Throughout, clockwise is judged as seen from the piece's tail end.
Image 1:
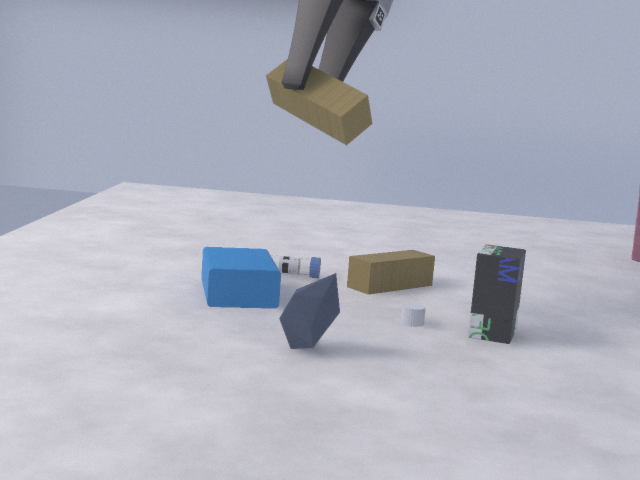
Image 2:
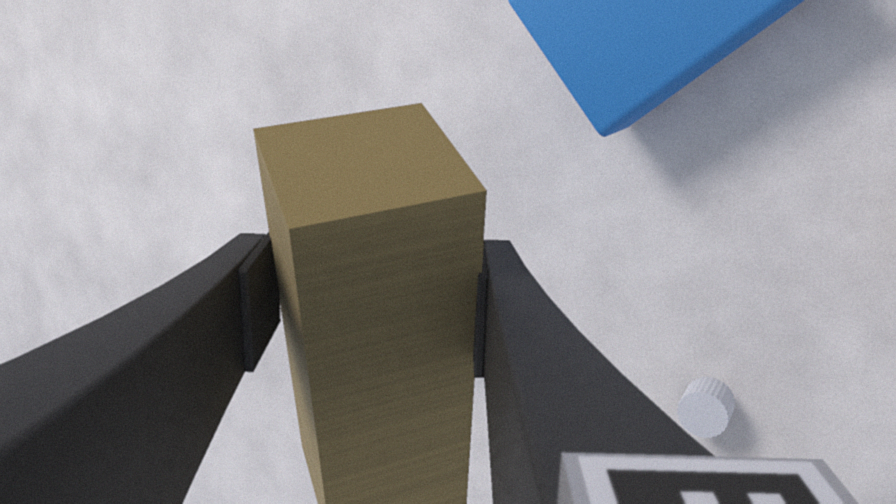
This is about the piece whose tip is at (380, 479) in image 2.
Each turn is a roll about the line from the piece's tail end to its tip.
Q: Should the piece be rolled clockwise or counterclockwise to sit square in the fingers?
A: clockwise

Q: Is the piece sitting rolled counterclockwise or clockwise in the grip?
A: counterclockwise

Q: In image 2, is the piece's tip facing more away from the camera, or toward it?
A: away
